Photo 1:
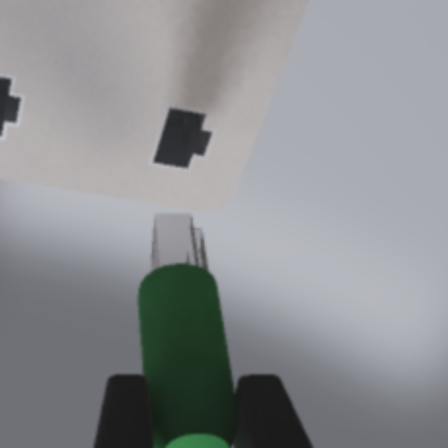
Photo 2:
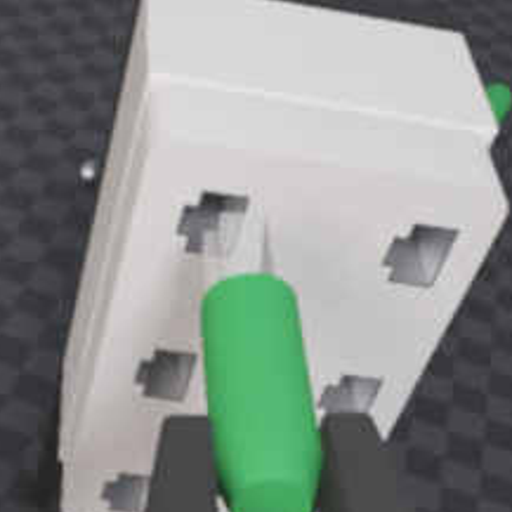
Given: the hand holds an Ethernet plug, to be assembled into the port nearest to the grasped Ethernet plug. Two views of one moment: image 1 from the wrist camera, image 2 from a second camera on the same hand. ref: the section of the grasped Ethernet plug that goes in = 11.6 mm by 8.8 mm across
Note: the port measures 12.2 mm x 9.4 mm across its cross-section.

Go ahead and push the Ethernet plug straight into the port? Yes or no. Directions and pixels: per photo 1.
No. Twist the Ethernet plug 12° clockwise, as seen from its back end. Move the Ethernet plug 4 mm right and 10 mm closer to the camera. Then push it straight in.
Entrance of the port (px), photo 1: [179, 138]
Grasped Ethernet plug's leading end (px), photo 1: [170, 238]
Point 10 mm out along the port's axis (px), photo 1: [183, 168]
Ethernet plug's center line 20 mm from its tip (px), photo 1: [179, 313]
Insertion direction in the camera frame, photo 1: [-0.01, -0.70, 0.71]
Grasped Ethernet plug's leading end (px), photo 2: [240, 242]
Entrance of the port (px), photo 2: [216, 224]
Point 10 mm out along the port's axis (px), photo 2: [219, 264]
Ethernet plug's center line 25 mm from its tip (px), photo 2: [253, 359]
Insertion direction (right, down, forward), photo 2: [0.01, -0.73, 0.69]
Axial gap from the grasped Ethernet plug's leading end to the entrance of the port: 17 mm
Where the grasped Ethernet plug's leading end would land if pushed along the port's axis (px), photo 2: [233, 174]
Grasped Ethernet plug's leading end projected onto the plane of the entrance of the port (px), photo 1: [163, 184]

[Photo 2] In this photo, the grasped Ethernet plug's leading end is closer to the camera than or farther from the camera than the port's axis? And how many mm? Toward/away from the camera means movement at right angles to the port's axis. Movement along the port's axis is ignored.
10 mm closer
